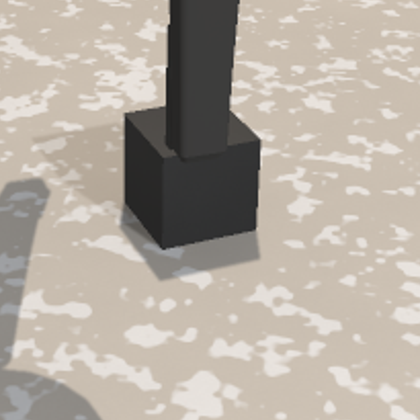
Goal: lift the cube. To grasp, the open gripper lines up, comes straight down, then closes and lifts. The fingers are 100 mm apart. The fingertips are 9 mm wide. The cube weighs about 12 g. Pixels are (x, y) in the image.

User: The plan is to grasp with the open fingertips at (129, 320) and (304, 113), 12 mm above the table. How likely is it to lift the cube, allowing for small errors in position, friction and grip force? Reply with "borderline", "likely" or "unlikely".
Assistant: unlikely
